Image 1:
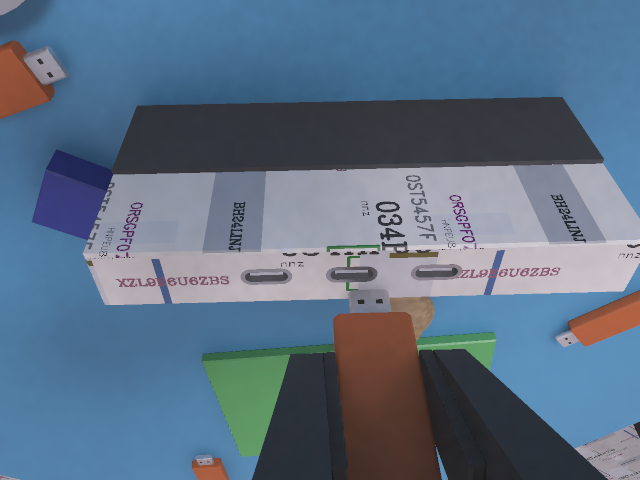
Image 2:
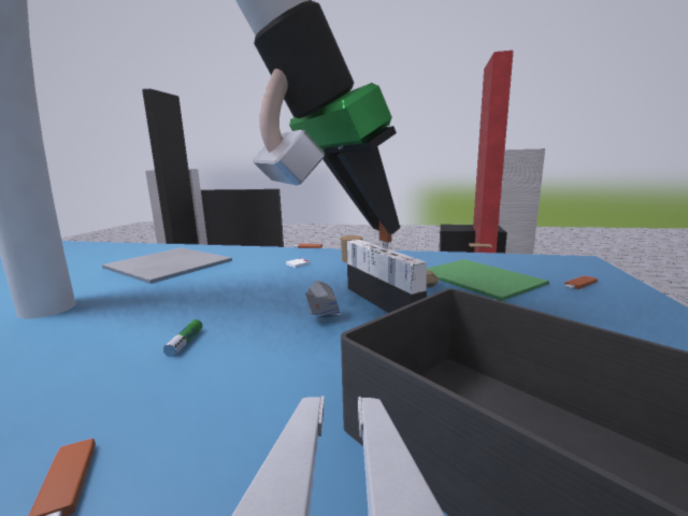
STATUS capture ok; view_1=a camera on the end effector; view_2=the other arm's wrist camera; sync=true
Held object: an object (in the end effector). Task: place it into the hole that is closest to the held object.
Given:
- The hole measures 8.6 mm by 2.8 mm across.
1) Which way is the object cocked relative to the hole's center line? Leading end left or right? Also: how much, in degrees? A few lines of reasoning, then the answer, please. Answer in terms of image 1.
Leading end at (368, 292)
30 mm back along its center line: (385, 430)
If it were straight, that would be at (385, 430)
The difference has a component of 0.0 px right
At about 6.05 px/mm, that's 0.0 / 6.05 = 0.0 mm
Its tail end leans asin(0.0 / 30) = 0° that way
So: 0°
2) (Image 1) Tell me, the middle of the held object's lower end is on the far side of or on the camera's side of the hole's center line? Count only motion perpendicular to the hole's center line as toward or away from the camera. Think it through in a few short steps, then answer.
Image 1: leading end at (368, 292), hole at (351, 274)
Image 2: leading end at (385, 248), hole at (383, 250)
Let g be the gap along the axis, d the offset away from image 1's camera, and s the offset to the right in image 1
s ≈ 2.9 mm
In image 1 it looks 4.0 mm out along the axis: 0.74 g + 0.67 d - 0.01 s = 4.0
In image 2 it looks 1.6 mm across the axis (right is positive): 0.76 d - 0.65 s = 1.6
Solving: g = 1.3 mm, d = 4.6 mm
So: Far side
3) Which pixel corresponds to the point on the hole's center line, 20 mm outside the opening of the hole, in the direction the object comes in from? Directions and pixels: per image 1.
(359, 359)
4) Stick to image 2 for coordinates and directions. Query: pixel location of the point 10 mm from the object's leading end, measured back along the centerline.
(385, 237)
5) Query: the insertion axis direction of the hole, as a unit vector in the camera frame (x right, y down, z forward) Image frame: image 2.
[0.03, 0.97, 0.26]
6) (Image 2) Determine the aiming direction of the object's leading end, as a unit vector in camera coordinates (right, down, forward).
[0.03, 0.97, 0.26]
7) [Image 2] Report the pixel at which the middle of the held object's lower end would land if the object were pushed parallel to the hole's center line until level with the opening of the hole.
(385, 249)
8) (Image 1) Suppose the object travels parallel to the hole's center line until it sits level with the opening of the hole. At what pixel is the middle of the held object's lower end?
(367, 288)
